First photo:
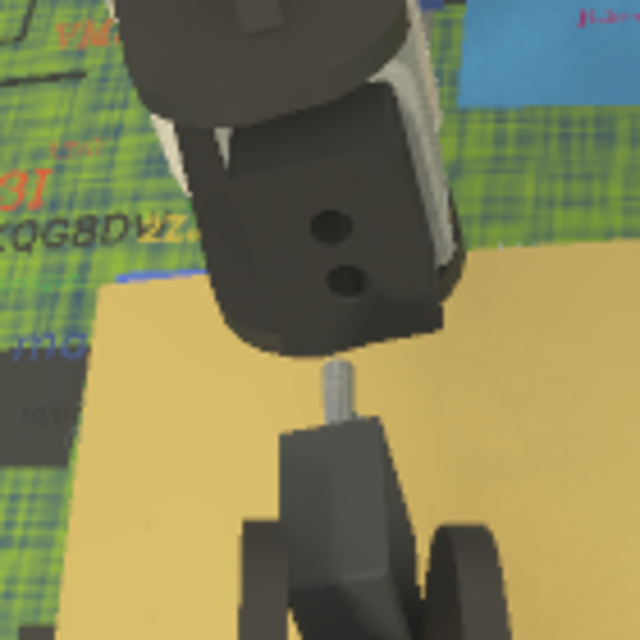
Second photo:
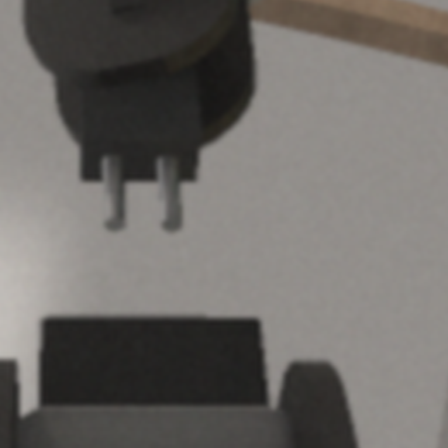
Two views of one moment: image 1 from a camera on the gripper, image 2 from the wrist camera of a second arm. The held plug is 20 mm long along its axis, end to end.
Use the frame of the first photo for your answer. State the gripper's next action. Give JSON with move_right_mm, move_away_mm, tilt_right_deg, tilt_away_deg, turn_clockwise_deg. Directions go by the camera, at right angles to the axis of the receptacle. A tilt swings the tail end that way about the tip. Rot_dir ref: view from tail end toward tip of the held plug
{"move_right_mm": -0.1, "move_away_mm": -0.2, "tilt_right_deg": 0, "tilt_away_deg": 0, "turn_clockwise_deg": 0}

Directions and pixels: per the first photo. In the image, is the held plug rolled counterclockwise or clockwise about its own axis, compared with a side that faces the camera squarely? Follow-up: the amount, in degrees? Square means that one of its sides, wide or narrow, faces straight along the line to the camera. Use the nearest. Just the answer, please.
Counterclockwise, 11°

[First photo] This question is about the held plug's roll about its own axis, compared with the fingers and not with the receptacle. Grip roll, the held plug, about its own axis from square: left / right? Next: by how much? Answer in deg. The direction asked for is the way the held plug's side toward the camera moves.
Left, 17°

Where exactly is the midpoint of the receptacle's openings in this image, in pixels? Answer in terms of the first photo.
(339, 257)

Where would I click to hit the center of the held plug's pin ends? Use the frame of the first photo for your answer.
(346, 397)

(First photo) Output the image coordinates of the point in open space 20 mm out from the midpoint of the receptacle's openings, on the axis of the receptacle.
(347, 453)

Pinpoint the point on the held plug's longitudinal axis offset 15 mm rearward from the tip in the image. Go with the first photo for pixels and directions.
(353, 572)

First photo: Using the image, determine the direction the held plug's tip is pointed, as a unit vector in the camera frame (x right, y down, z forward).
[0.00, -0.79, 0.62]

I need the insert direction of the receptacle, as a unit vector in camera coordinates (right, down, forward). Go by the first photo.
[0.01, -0.79, 0.62]

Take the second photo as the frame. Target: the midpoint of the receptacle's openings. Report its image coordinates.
(147, 360)

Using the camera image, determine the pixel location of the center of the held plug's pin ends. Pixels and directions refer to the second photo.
(143, 224)

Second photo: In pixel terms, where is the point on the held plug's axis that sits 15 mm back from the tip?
(137, 109)

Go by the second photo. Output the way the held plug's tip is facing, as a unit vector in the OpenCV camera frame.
[0.00, 0.87, -0.50]

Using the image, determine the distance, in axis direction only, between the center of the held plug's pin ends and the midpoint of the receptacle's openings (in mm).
15 mm

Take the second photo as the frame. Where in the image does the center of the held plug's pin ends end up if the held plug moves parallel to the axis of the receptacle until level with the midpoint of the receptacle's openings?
(150, 360)

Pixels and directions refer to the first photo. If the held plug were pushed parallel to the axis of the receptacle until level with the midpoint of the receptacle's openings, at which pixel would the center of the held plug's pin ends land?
(341, 260)
